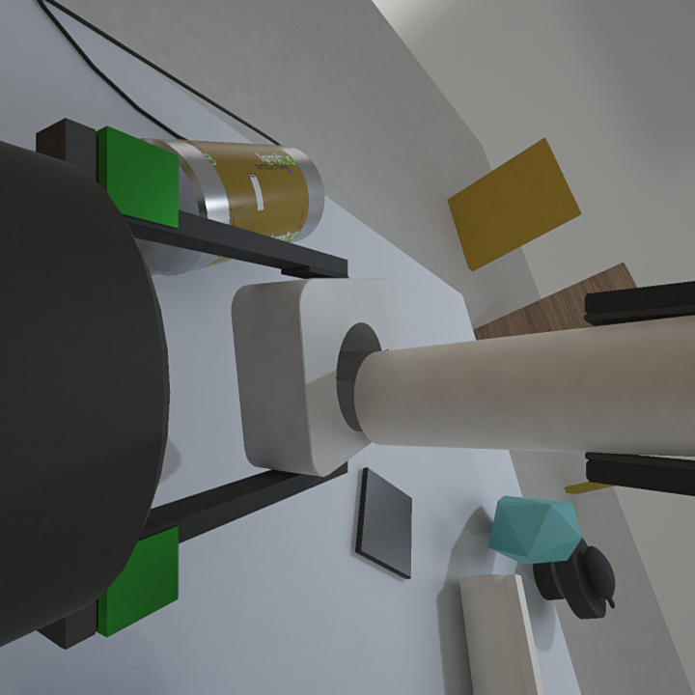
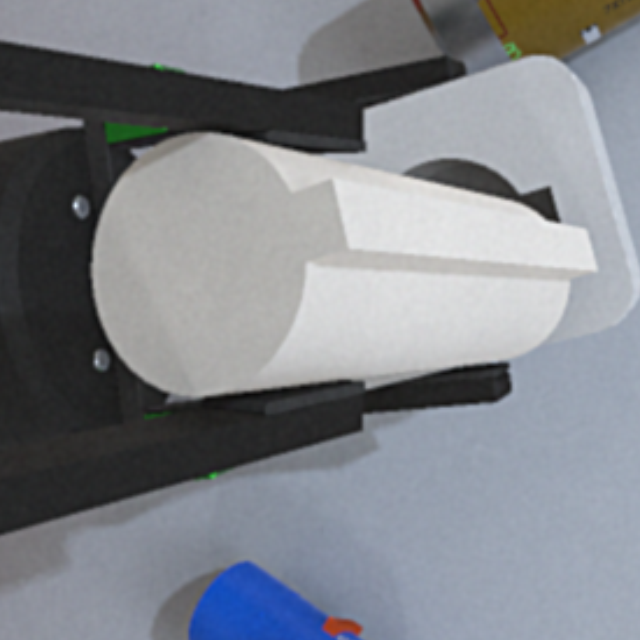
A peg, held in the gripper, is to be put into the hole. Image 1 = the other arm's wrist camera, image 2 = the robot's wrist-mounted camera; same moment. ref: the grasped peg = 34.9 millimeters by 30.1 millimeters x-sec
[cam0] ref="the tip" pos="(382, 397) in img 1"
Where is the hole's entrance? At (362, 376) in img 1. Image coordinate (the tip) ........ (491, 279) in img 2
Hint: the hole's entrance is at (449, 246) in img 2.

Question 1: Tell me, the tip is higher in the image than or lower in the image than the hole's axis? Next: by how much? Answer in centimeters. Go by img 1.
0.65 cm lower

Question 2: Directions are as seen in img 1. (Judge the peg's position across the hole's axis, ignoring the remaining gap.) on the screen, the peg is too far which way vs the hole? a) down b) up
a

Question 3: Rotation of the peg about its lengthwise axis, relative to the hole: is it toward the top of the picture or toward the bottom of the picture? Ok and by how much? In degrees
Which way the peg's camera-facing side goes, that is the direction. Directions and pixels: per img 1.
1 degree down

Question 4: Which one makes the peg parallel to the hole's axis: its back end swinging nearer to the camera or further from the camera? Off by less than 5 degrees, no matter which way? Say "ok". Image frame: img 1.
further

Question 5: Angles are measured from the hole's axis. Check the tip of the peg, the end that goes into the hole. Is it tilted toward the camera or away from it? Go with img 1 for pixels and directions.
Away from it
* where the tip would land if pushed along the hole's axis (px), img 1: (373, 397)

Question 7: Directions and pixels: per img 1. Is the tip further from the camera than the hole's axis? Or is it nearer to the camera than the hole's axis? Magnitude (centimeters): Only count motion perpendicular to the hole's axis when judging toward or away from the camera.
0.86 cm further
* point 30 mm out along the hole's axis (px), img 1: (458, 378)
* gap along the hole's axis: 0.31 cm
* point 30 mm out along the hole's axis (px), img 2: (408, 249)
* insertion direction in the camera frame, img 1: [-0.88, 0.01, 0.47]
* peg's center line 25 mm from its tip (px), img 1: (453, 394)

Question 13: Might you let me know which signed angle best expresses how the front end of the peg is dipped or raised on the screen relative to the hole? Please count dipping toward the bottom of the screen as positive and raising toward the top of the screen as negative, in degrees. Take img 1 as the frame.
+4°

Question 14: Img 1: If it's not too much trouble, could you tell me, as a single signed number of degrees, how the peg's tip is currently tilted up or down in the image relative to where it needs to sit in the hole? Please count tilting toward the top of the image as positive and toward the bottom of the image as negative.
-4°
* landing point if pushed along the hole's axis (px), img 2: (495, 278)
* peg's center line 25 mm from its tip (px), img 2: (436, 276)

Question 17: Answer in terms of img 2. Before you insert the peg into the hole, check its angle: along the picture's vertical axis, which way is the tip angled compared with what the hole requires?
Down

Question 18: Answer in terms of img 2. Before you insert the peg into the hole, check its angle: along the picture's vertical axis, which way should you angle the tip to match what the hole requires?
Up

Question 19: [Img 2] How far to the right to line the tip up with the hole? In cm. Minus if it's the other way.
-0.89

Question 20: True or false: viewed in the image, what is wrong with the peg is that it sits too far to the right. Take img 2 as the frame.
True
